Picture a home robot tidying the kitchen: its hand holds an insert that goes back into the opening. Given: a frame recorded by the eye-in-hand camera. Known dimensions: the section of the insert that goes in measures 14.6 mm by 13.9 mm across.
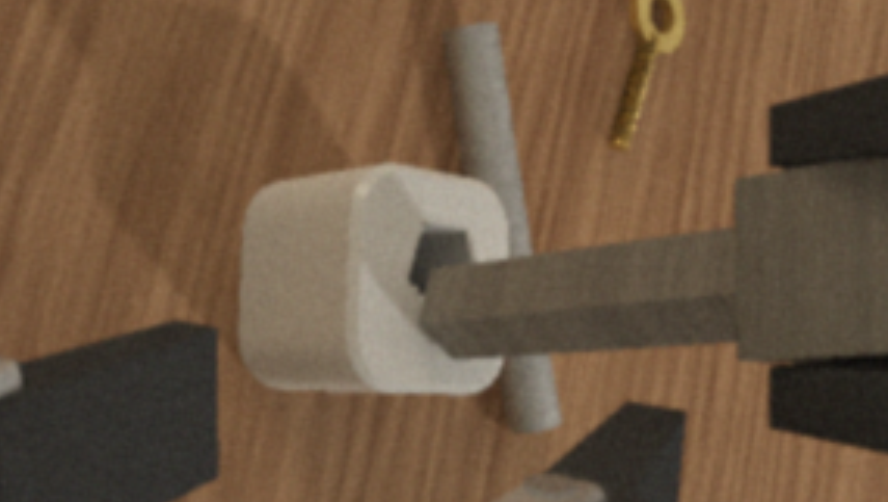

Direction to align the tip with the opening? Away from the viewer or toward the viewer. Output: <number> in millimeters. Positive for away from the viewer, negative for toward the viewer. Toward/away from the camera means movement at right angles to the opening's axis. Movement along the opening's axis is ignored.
0.8

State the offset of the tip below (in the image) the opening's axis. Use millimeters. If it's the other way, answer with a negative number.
6.8

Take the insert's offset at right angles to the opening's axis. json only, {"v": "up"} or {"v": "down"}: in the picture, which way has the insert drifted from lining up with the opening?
{"v": "down"}

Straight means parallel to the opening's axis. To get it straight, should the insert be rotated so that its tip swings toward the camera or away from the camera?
Toward the camera

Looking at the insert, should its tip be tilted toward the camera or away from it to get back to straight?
toward

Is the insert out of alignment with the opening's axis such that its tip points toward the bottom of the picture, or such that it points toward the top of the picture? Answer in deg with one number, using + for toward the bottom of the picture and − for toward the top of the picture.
3

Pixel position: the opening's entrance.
(445, 267)

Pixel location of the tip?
(451, 311)

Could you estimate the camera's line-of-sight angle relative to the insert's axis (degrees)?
40

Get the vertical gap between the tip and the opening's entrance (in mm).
1.7

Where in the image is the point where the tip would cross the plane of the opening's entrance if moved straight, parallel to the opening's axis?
(444, 311)

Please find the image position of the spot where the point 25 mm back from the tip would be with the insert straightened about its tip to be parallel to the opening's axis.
(571, 306)

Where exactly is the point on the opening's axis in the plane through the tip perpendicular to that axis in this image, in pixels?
(453, 267)
